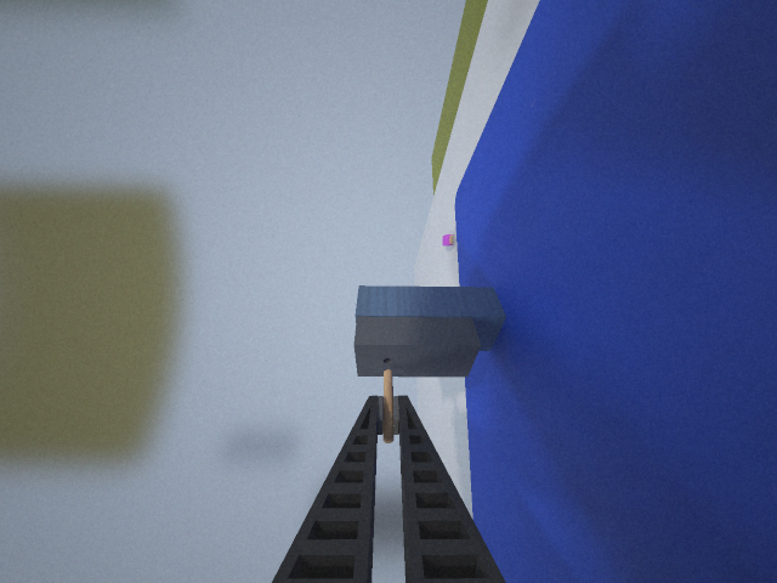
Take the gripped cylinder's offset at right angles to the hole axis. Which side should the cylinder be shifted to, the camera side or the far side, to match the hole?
The camera side, 3.6 mm.
